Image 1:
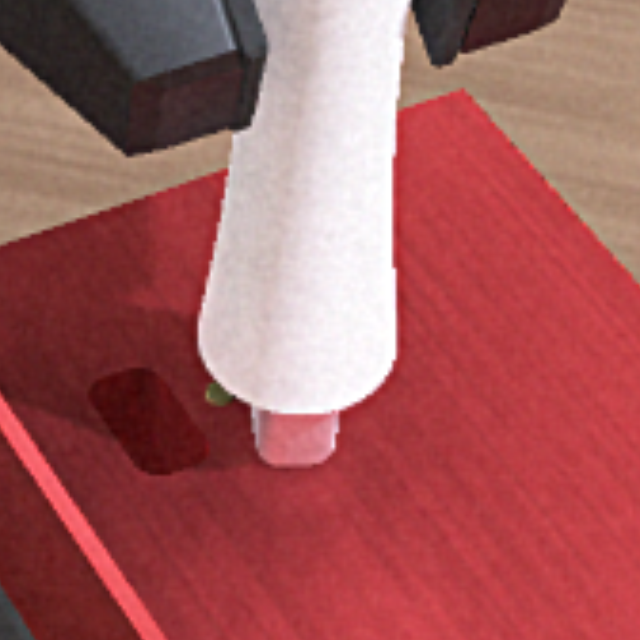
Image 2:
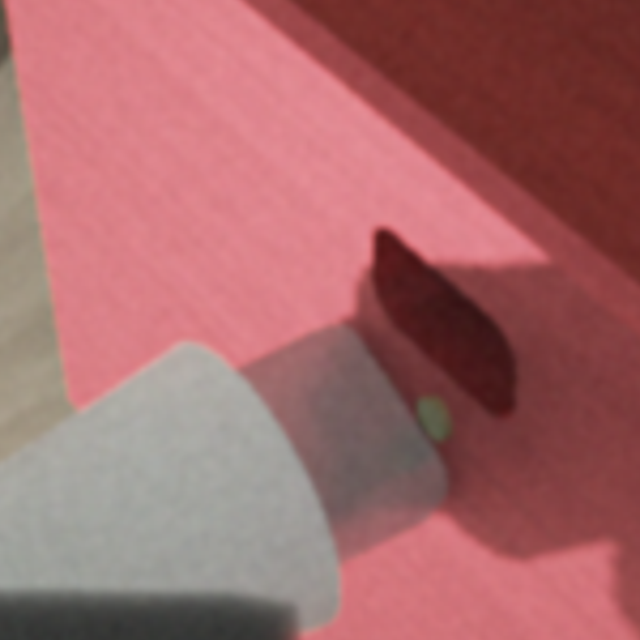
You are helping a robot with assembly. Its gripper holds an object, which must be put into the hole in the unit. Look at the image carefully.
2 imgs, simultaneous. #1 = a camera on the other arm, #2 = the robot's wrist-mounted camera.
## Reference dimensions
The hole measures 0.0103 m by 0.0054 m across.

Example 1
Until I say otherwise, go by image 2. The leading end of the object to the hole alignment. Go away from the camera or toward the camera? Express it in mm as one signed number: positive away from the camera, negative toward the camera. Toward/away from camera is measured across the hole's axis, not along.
-9.1
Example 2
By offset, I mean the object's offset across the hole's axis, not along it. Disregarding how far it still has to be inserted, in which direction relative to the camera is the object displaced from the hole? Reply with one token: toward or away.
away
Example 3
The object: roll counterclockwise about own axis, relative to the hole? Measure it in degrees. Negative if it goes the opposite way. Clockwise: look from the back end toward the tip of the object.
-22.5
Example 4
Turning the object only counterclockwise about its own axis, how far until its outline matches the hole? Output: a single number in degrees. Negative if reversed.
+22.5
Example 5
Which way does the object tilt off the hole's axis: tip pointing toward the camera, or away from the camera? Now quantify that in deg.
0.4° away
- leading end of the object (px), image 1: [289, 414]
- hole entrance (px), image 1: [148, 420]
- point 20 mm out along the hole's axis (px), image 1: [158, 188]
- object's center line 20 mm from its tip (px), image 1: [309, 180]
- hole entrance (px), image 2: [440, 321]
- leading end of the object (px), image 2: [384, 418]
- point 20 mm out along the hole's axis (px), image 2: [22, 529]
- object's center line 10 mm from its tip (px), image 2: [196, 512]
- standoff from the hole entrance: 0.2 mm
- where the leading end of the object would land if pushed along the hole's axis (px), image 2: [387, 416]
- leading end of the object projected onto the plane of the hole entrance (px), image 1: [289, 416]
